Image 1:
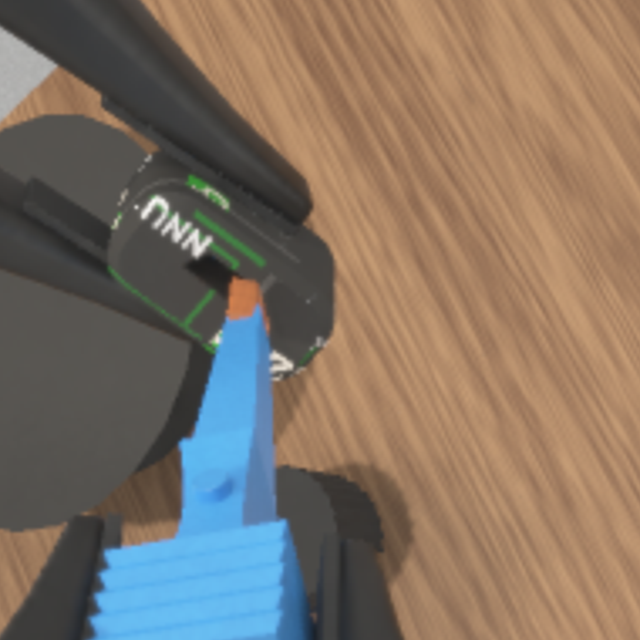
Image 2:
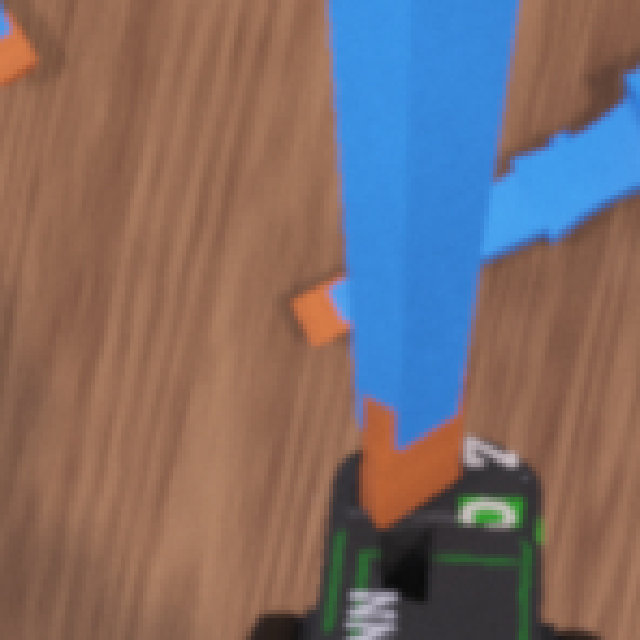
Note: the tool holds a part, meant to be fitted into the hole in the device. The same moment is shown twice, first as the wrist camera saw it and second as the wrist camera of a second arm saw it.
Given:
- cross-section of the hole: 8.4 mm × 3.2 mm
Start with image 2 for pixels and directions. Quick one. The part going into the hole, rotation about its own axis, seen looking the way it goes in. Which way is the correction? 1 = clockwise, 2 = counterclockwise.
2
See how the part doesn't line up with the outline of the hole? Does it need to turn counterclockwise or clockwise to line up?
counterclockwise
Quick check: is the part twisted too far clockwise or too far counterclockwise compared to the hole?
clockwise
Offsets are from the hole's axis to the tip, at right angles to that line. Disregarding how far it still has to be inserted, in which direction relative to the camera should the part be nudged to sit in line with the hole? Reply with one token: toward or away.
toward
